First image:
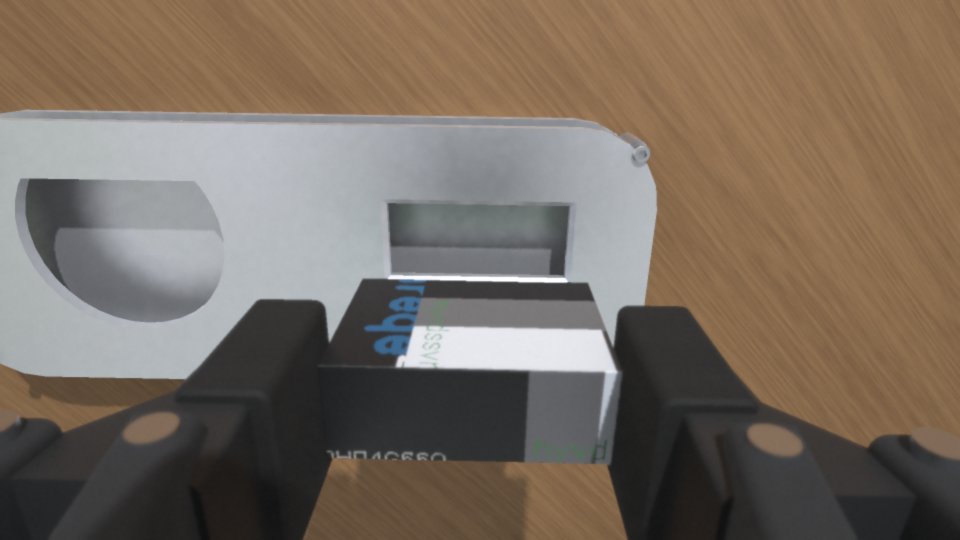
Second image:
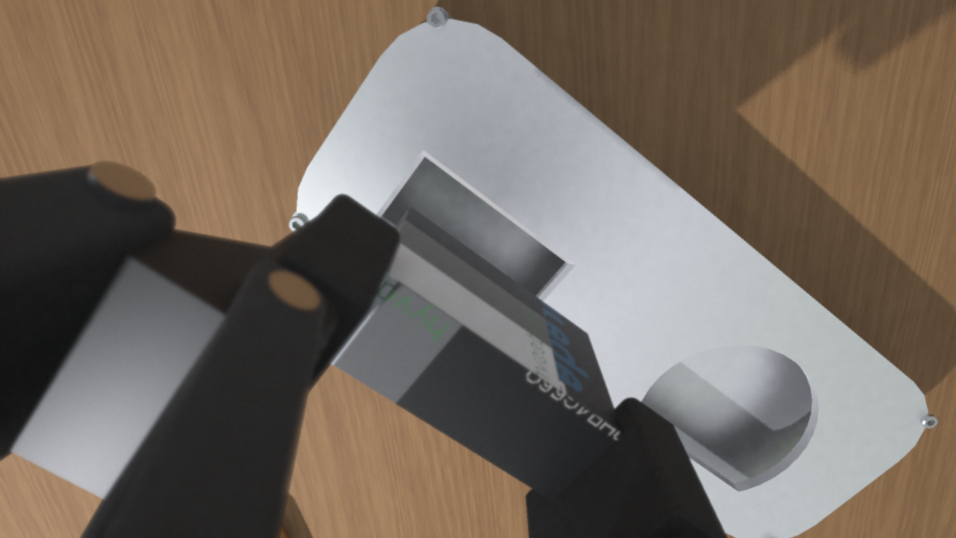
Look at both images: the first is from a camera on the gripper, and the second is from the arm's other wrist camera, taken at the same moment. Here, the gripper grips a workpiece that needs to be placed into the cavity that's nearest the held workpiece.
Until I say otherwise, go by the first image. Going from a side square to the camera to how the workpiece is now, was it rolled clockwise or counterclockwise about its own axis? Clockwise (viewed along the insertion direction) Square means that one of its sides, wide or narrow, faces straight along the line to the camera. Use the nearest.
Counterclockwise
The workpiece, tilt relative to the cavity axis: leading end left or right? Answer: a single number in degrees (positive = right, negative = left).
0
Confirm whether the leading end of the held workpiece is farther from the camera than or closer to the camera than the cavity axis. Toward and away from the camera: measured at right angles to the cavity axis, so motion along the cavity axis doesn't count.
Farther
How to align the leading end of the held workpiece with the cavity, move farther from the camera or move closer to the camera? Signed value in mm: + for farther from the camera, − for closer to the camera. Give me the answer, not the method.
-1.6
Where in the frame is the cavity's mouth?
[477, 243]
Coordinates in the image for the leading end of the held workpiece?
[474, 318]
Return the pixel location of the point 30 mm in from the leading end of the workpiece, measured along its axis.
[469, 414]
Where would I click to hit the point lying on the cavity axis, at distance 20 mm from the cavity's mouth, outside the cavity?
[476, 274]
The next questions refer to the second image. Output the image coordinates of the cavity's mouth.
[475, 242]
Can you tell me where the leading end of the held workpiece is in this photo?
[477, 303]
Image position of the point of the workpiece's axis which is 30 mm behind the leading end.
[475, 394]
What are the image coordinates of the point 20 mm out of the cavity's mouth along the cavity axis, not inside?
[473, 273]
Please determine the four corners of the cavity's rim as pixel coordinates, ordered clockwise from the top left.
[424, 157], [568, 265], [520, 319], [379, 219]
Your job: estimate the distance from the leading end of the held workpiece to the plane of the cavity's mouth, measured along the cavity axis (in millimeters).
38.1 mm
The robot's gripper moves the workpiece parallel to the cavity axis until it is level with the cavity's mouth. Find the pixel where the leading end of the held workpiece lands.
[479, 237]
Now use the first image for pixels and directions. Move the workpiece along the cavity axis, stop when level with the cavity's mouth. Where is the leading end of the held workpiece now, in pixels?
[478, 249]
